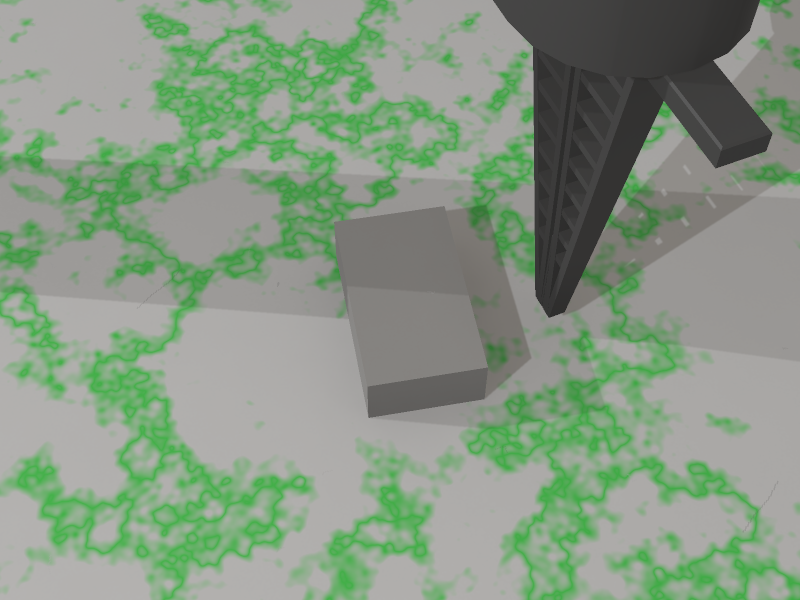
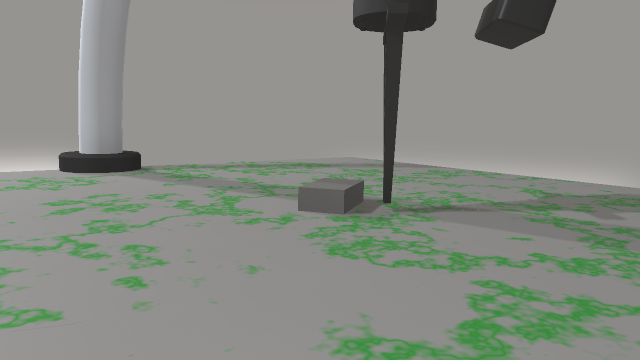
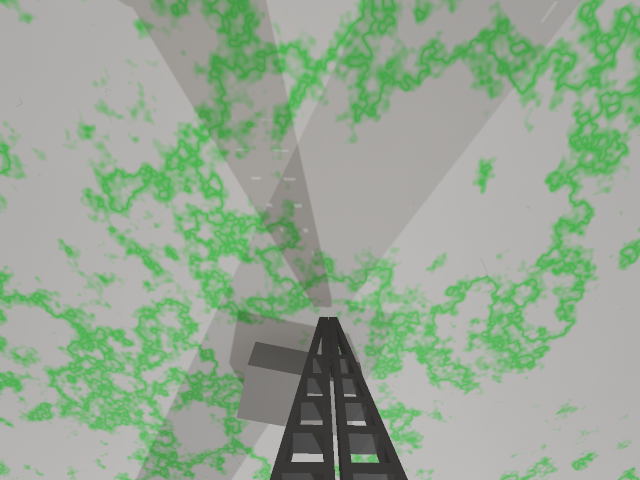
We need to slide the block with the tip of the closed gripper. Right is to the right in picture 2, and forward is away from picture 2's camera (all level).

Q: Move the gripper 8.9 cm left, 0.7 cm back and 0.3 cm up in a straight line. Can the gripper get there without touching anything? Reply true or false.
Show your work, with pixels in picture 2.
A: Path of the gripper's tip: [386, 202] to [260, 198]
Height above the table: 0.6 cm to 0.9 cm
After 2.4 cm, a finger hits the block at [351, 186].
Answer: false
